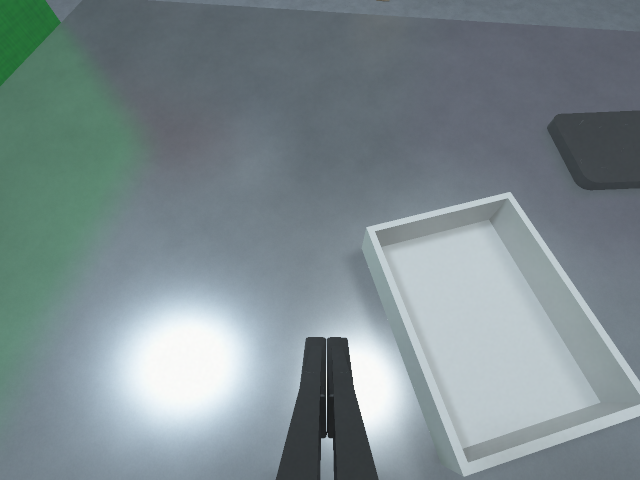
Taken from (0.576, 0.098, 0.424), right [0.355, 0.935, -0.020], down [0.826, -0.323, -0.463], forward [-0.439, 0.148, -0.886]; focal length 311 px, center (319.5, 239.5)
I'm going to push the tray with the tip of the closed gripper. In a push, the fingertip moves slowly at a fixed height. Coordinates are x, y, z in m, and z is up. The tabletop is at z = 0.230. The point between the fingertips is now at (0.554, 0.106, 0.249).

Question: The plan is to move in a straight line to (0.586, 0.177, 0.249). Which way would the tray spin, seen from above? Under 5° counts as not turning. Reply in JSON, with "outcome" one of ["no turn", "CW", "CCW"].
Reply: {"outcome": "CCW"}

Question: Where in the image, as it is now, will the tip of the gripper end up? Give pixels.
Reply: (474, 362)
